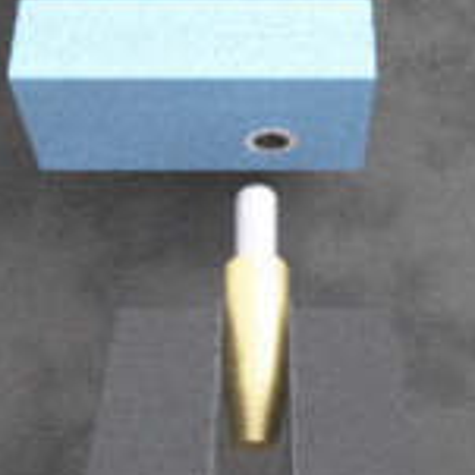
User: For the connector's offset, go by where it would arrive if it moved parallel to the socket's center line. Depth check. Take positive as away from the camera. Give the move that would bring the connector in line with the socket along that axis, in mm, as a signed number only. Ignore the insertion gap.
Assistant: +6
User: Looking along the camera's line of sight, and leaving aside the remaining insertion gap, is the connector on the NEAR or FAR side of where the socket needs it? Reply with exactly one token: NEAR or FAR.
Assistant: NEAR
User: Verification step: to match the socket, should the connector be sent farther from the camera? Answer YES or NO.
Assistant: YES
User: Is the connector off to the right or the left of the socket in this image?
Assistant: The left
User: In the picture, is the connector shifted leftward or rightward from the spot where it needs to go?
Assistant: It's shifted leftward.
